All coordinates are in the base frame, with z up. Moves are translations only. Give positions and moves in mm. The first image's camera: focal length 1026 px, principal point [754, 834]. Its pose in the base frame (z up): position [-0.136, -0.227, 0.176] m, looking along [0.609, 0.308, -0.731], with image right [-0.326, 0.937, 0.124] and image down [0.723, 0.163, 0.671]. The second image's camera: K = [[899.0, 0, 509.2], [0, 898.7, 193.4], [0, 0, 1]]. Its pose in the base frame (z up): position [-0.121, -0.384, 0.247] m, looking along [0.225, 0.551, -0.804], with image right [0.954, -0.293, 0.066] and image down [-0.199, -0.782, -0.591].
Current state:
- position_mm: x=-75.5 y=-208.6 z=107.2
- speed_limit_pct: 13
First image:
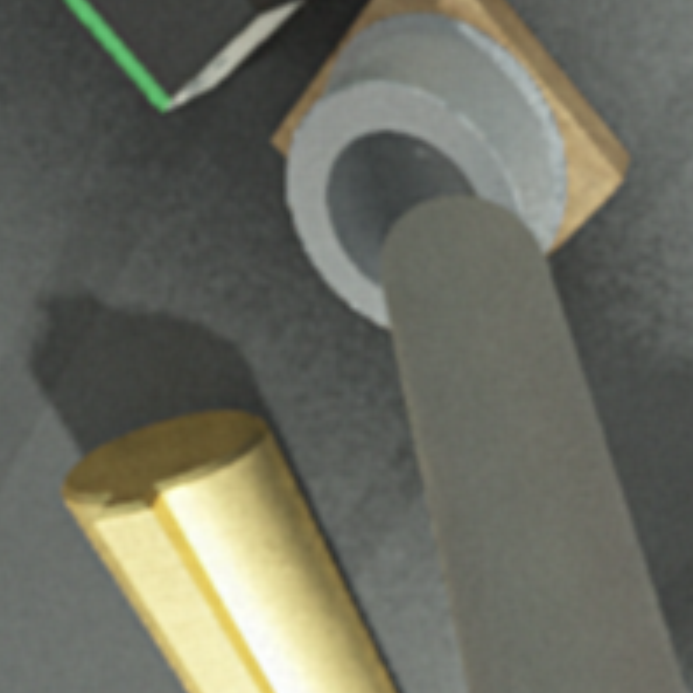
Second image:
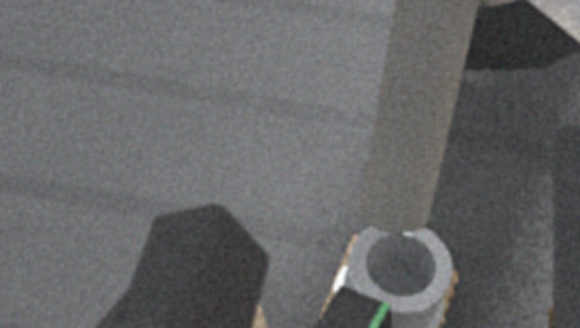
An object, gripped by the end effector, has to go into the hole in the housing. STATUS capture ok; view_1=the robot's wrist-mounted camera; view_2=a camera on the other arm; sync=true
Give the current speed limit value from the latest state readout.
13%

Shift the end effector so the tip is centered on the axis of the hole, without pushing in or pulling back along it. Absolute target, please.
x=-73.1 y=-218.2 z=105.8

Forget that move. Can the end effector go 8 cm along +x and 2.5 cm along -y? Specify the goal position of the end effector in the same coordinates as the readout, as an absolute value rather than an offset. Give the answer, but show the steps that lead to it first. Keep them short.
Now at x=-75.5 y=-208.6 z=107.2
Move by x=80.0 y=-25.0 z=0.0
x: -75.5 + 80.0 = 4.5
y: -208.6 - 25.0 = -233.6
z: 107.2 + 0.0 = 107.2
Final answer: x=4.5 y=-233.6 z=107.2
